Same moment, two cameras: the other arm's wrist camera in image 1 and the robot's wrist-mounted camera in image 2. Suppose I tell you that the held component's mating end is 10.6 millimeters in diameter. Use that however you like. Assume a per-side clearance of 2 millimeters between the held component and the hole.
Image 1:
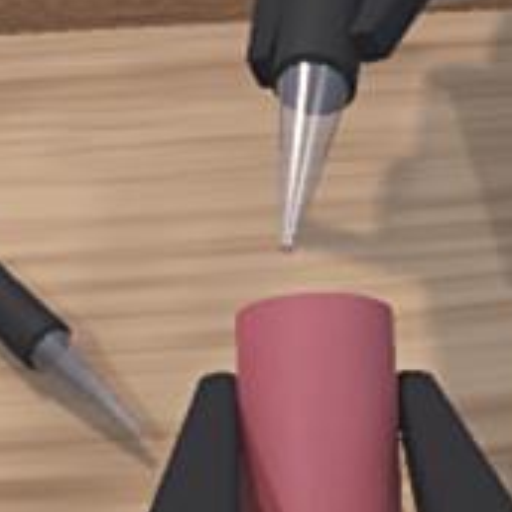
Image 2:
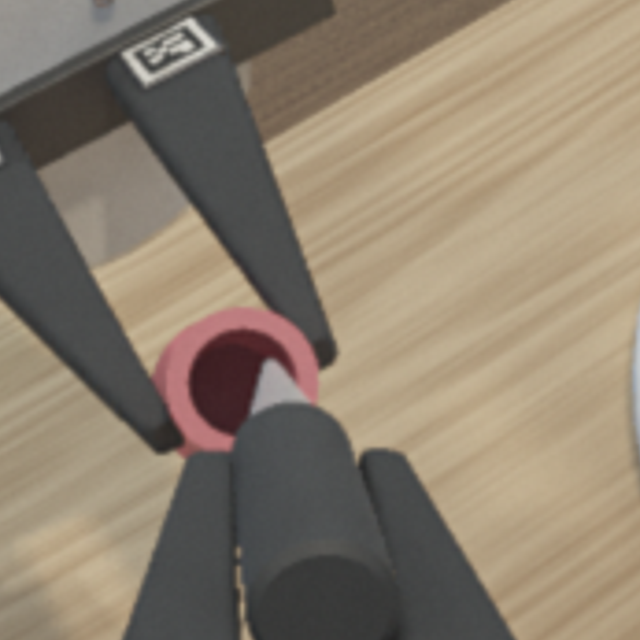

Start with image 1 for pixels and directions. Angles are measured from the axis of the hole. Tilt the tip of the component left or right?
Right
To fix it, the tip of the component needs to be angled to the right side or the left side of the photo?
It needs to be angled to the right side.
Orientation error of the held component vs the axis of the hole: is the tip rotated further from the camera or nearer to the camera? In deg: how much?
Nearer, 19.1°
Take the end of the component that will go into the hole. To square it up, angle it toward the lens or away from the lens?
Away from the lens
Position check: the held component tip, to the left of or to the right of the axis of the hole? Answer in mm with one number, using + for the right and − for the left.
-3.5
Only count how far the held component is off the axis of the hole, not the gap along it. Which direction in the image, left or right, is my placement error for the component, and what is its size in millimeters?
Left, 3.5 mm
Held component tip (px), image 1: (286, 249)
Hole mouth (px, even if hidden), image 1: (314, 316)
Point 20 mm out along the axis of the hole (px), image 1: (309, 175)
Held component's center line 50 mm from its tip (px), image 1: (325, 9)
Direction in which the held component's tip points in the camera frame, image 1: [-0.17, 0.69, -0.70]
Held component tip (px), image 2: (271, 368)
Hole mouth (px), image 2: (242, 382)
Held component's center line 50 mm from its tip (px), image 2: (305, 526)
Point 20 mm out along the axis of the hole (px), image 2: (251, 375)
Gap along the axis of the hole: 9.3 mm
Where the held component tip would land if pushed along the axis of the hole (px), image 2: (266, 372)
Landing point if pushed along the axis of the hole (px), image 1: (287, 317)
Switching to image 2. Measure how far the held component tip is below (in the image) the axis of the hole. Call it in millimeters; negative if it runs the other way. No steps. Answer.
-1.4
